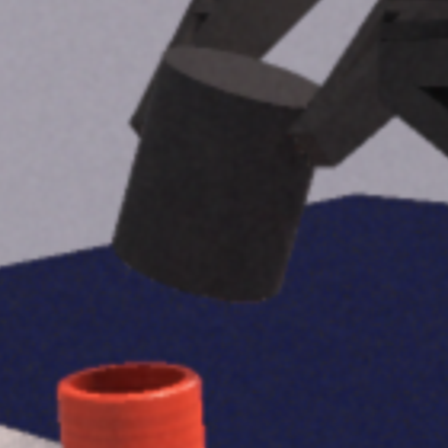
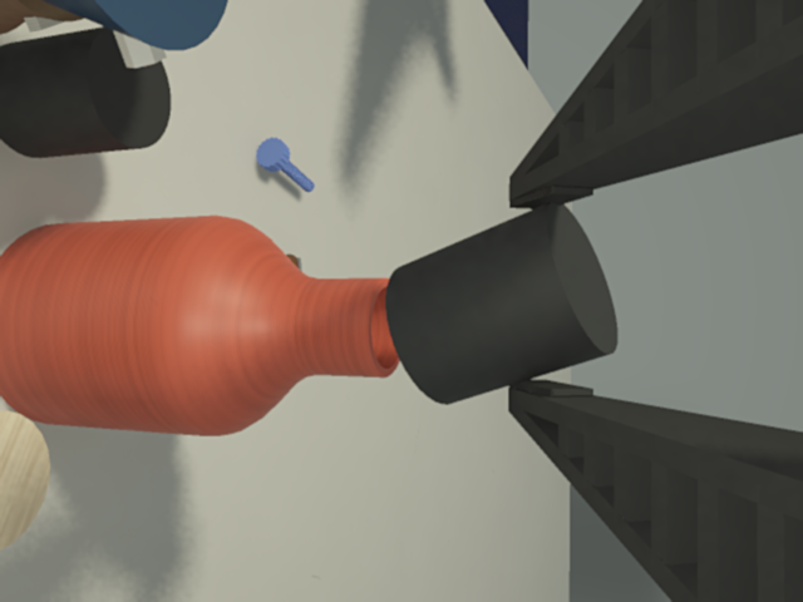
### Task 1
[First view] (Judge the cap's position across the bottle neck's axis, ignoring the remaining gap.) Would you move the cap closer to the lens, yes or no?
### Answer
Yes

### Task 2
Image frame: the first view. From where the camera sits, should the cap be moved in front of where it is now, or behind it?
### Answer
in front

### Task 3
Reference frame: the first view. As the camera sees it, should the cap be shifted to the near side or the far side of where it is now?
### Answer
the near side

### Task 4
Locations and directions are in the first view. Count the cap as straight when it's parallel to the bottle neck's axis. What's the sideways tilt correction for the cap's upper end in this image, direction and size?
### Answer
Left, 19°

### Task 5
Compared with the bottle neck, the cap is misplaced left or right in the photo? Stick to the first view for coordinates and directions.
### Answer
Right

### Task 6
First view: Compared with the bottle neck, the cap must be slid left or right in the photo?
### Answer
Left

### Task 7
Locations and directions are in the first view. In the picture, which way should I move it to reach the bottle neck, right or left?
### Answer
left

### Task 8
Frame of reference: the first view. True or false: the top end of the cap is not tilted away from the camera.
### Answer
True
